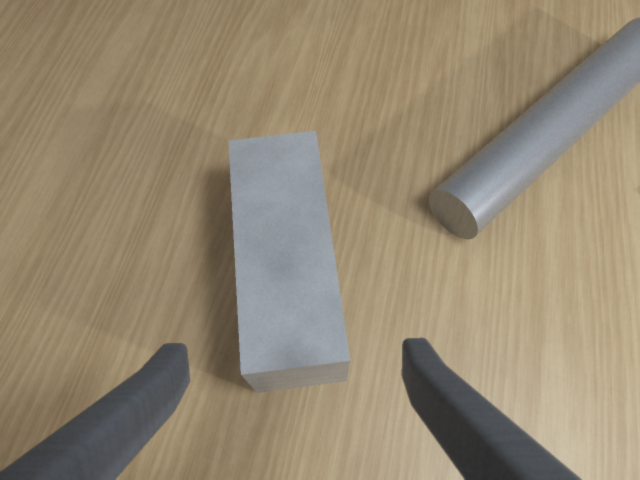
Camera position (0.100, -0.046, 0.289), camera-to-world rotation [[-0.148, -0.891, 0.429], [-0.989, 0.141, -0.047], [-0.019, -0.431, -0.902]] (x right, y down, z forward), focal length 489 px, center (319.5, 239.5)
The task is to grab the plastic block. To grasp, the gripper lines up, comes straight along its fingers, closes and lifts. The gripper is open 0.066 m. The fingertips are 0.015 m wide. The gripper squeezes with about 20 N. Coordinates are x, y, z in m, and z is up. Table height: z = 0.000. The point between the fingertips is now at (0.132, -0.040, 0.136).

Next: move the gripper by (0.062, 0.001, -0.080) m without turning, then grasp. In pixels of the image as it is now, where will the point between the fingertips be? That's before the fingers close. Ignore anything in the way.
(288, 273)

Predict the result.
It's held firmly, and lifts cleanly.

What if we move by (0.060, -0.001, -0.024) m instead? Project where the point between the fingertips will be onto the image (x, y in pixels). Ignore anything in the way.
(283, 225)

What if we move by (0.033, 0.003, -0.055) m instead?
(287, 314)

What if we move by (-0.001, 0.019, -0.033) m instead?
(250, 390)

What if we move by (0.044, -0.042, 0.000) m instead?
(398, 220)

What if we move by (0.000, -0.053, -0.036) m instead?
(439, 360)

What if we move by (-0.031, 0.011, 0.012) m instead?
(263, 479)
